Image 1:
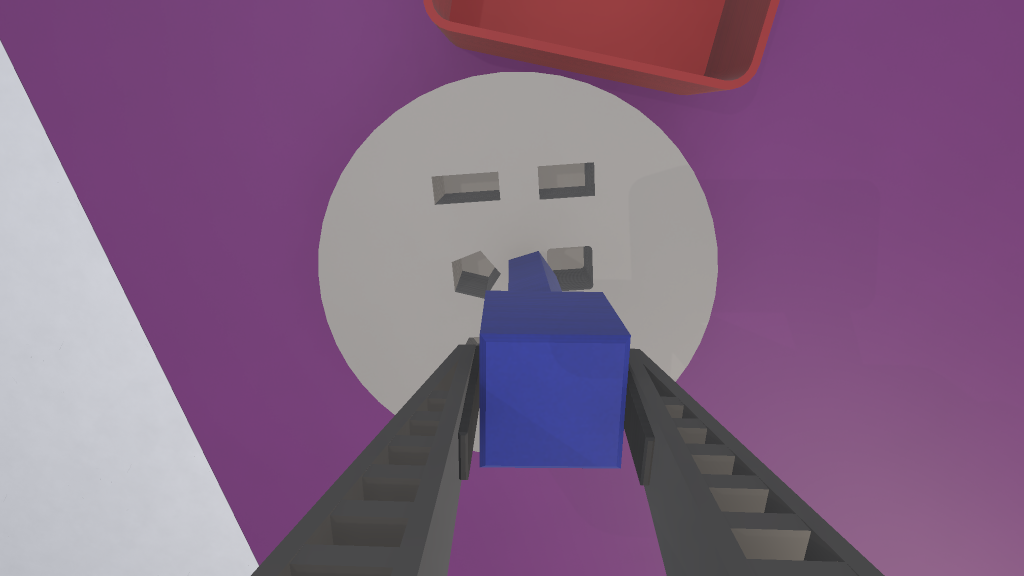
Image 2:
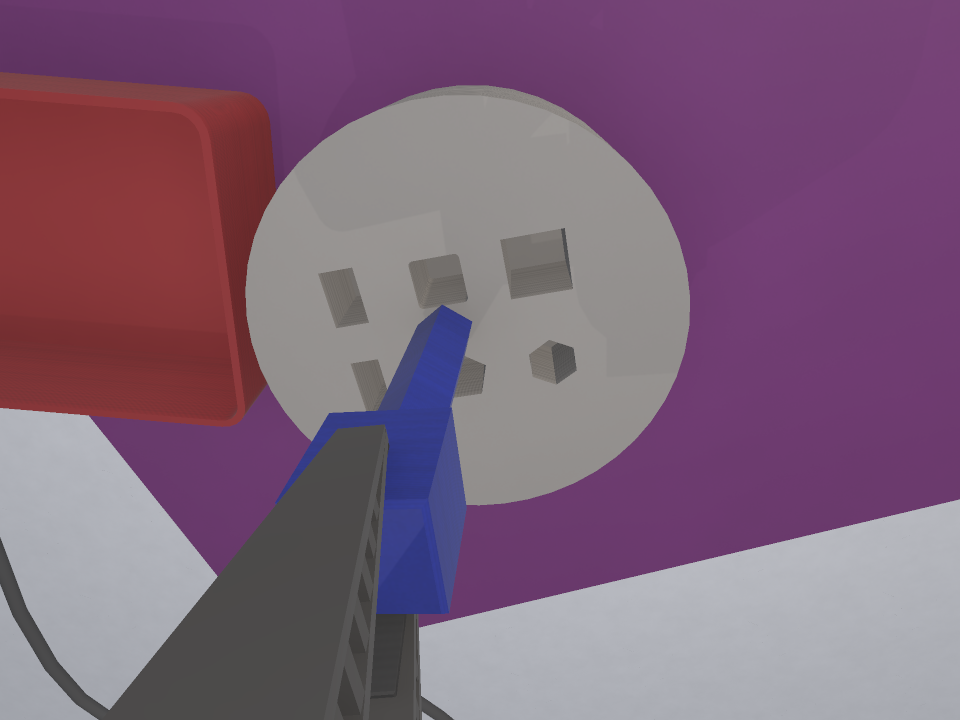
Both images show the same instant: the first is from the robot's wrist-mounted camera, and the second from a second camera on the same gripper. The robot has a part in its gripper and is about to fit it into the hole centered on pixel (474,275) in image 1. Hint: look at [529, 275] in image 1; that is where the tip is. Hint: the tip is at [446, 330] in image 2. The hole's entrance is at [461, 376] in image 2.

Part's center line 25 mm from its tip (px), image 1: [533, 296]
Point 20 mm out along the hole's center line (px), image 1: [469, 294]
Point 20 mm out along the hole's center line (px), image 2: [456, 411]
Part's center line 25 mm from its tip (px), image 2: [432, 371]
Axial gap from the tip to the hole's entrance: 4.6 mm
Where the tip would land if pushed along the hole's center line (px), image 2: [447, 324]
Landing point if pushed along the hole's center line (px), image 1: [529, 271]

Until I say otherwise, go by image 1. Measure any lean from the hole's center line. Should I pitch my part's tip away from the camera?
No.

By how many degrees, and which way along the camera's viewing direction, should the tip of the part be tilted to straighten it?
3° toward the camera

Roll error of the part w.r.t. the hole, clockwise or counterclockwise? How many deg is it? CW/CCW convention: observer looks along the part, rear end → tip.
5° clockwise

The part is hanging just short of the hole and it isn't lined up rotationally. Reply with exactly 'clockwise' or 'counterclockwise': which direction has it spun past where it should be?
clockwise

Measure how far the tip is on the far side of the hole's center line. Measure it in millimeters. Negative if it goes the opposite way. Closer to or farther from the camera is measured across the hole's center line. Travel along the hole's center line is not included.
-3.3

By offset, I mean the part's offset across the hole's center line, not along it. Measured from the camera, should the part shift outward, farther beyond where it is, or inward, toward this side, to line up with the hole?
Outward

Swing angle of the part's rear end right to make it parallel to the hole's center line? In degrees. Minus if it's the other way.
-1
